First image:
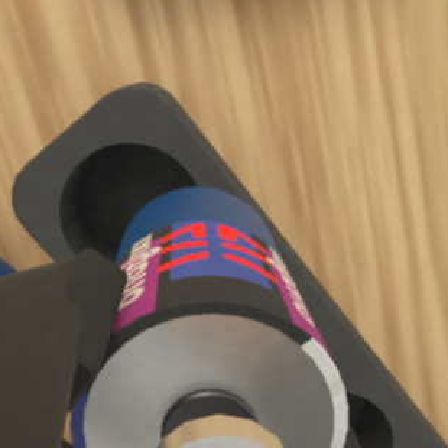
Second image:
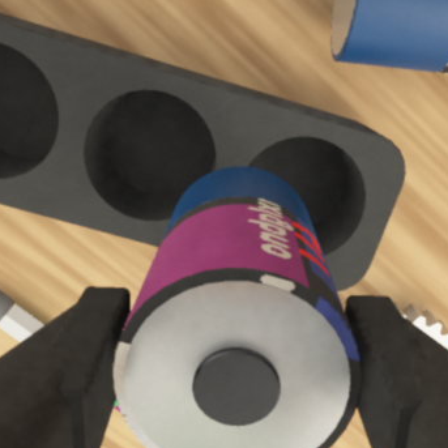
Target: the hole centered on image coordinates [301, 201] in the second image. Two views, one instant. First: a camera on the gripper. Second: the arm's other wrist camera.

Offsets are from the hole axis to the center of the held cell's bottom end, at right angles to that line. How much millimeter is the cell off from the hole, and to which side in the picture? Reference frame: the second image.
16.6 mm to the left
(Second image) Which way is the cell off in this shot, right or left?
It's off to the left.
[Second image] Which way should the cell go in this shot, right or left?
It should go right.
